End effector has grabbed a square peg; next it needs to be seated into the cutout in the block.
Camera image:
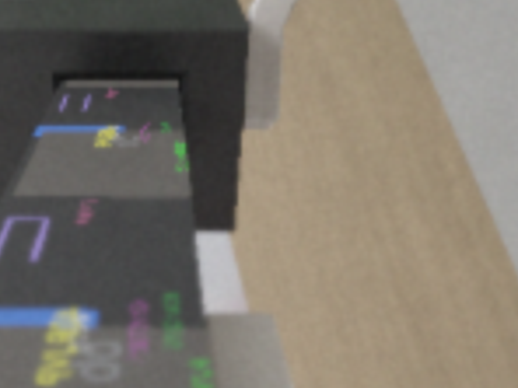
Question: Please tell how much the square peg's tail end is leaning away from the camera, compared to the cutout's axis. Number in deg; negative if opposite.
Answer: -5

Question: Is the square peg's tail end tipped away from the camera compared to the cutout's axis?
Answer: No

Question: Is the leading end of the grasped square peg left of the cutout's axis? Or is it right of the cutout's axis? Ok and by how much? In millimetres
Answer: Left, 0.1 mm

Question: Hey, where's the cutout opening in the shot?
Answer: (120, 137)

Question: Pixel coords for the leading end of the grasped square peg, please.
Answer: (120, 137)

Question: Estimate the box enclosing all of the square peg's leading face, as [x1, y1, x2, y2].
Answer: [62, 80, 177, 190]

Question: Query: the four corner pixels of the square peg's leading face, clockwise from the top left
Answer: (62, 80), (177, 80), (174, 190), (65, 190)

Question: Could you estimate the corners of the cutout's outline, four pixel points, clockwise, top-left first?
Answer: (58, 77), (182, 77), (178, 193), (63, 192)

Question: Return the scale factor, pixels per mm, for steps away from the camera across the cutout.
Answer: 5.3

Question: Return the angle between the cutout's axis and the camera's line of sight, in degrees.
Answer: 20°

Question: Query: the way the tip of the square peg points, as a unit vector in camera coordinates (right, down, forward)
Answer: [0.06, -0.43, 0.90]

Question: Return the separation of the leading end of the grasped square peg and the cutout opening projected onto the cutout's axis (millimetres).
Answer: 1.6 mm

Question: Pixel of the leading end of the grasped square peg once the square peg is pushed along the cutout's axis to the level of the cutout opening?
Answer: (120, 134)

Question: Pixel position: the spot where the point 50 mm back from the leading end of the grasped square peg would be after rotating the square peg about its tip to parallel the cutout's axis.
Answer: (100, 271)
